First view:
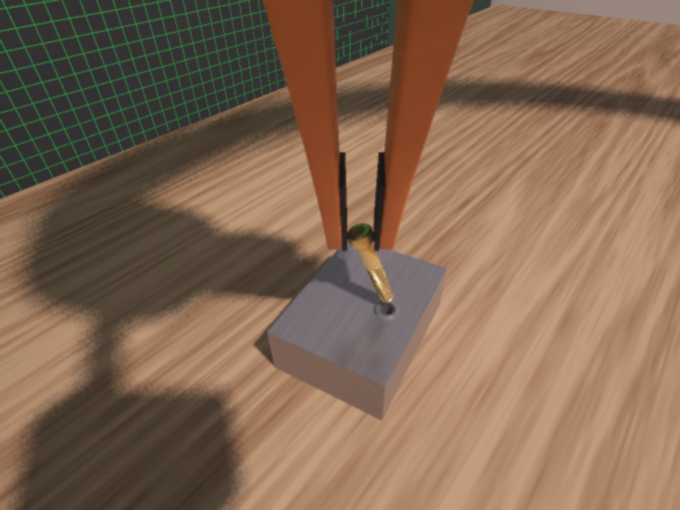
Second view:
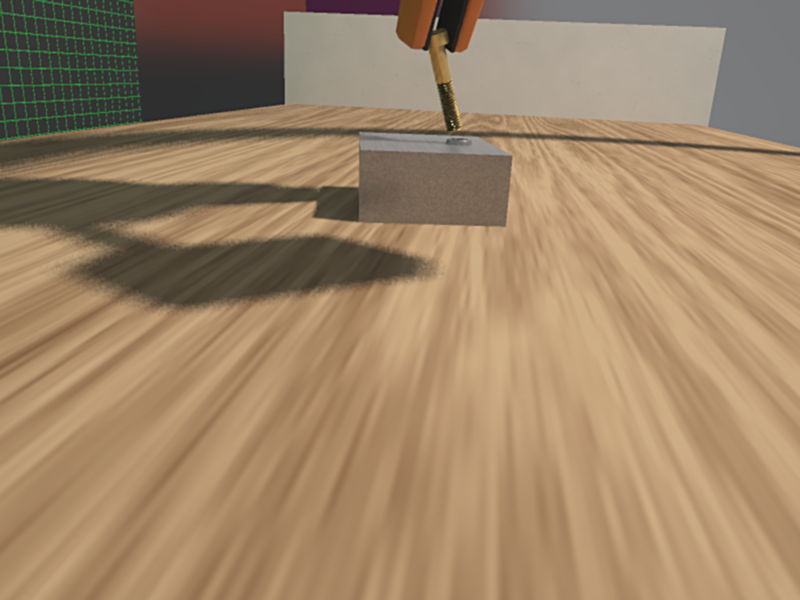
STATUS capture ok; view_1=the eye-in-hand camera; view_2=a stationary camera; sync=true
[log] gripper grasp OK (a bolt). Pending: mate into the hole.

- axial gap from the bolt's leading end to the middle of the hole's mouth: 2.9 mm
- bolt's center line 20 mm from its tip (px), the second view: (442, 75)
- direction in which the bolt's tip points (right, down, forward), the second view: [0.25, 0.86, 0.46]
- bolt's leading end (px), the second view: (454, 130)
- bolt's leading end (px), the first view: (386, 297)
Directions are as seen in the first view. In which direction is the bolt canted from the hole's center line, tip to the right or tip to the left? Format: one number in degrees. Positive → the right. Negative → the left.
19.1
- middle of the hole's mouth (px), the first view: (387, 308)
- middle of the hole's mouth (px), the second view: (459, 139)
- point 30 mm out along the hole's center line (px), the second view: (465, 51)
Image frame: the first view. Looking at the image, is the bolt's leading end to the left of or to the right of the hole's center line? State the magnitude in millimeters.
0.5 mm left
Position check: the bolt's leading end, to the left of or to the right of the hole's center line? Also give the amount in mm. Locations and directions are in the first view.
0.5 mm left
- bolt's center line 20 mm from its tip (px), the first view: (371, 261)
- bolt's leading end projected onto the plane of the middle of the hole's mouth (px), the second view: (453, 138)
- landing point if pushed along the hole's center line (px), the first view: (386, 302)
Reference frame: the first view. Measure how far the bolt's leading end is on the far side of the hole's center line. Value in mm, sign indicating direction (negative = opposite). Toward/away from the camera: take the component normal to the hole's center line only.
3.3
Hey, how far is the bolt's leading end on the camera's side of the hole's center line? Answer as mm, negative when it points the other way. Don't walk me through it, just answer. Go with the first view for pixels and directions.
-3.3
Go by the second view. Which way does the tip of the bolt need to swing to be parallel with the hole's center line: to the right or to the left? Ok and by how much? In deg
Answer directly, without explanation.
15.9° left
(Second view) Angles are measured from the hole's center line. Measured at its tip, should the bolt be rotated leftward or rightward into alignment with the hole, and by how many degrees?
Leftward, 15.9°
